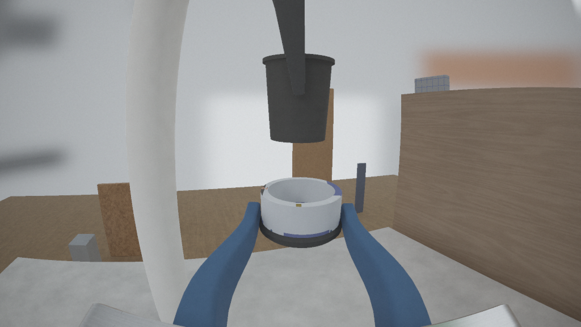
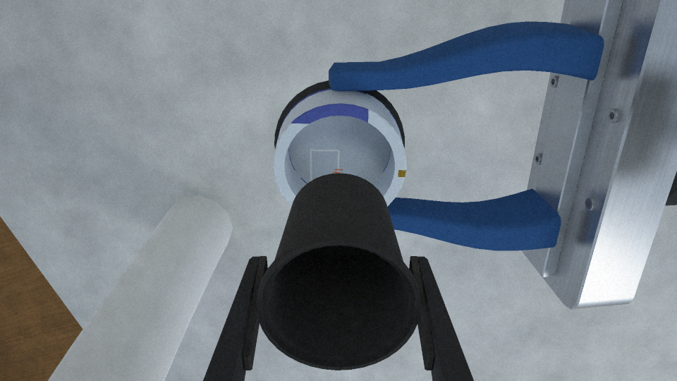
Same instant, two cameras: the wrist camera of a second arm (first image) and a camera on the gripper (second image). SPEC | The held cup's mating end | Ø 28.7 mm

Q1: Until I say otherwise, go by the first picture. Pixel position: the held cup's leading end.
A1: (297, 138)

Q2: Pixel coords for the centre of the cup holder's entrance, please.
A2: (301, 189)

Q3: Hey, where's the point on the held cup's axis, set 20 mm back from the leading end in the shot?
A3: (298, 100)

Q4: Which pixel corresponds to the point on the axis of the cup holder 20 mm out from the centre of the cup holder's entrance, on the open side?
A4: (302, 154)

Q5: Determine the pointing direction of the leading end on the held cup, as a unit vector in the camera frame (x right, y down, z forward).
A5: [-0.01, 0.97, 0.25]

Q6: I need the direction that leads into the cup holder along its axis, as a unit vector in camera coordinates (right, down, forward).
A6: [-0.01, 0.97, 0.25]

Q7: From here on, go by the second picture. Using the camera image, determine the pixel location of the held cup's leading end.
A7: (339, 217)

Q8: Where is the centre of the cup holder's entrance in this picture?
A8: (339, 168)

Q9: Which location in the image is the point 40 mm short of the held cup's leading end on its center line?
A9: (338, 306)

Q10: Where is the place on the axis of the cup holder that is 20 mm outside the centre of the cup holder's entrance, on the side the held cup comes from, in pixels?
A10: (339, 196)

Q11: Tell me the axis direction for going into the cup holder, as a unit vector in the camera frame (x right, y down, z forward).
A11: [0.00, -0.46, 0.89]

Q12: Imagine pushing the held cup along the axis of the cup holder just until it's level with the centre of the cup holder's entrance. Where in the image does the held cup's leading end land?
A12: (339, 174)

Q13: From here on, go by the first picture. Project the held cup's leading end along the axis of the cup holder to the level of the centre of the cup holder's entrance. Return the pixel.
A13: (296, 189)

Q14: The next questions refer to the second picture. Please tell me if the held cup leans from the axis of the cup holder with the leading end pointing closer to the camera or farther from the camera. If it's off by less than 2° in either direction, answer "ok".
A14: ok

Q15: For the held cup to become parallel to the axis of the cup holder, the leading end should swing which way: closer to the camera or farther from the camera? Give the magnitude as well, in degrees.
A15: 0.0°

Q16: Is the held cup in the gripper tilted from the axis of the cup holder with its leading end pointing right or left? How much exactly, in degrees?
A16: Right, 0.4°
